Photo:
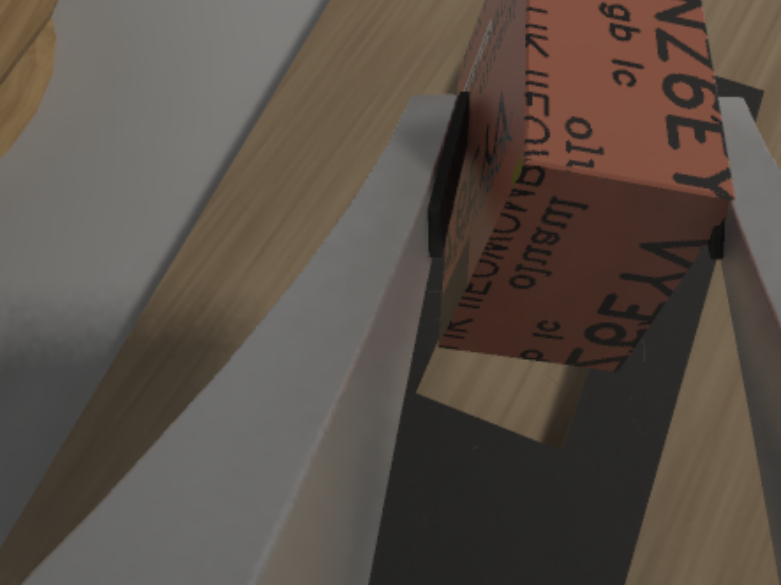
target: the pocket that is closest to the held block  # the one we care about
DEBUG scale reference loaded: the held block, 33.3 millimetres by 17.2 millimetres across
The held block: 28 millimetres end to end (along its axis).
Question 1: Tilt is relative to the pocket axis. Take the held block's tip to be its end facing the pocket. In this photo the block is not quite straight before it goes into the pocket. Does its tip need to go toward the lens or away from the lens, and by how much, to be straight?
Away from the lens, 10.8°

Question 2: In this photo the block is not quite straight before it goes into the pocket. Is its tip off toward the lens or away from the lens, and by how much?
Toward the lens, 10.8°

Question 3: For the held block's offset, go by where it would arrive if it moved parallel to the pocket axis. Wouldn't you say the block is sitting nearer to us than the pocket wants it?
Yes

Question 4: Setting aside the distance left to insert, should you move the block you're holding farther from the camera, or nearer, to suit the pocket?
Farther

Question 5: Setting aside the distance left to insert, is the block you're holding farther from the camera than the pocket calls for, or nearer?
Nearer

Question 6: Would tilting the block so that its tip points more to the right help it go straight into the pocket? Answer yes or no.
yes

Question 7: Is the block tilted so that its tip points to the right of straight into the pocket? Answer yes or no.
no

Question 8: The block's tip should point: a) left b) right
b

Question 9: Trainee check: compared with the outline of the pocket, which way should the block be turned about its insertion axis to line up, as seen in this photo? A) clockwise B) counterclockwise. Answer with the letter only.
A

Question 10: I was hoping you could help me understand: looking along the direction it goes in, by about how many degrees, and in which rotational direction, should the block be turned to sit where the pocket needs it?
19.5° clockwise
